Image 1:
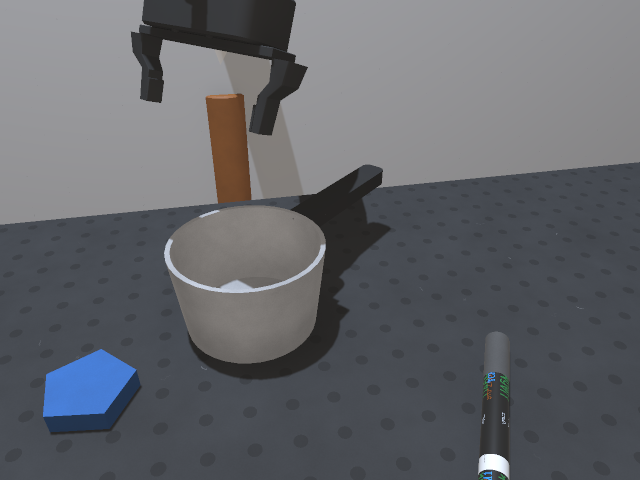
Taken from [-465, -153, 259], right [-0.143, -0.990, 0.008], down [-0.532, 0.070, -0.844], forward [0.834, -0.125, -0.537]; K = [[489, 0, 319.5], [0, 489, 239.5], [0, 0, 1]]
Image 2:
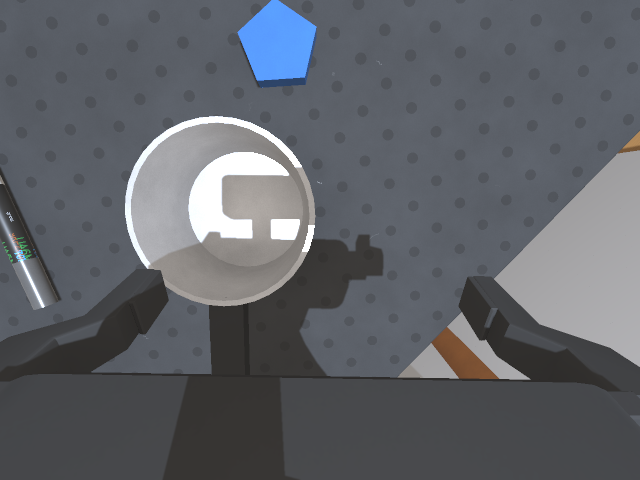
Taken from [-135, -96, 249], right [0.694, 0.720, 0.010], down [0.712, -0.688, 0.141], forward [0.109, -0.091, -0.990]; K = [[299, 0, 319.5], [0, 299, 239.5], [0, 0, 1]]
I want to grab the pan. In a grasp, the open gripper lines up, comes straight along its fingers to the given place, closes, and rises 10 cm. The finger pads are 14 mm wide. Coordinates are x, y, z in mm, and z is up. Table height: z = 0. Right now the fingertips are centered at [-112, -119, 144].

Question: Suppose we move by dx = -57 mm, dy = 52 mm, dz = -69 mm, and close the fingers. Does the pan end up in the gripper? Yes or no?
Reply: No
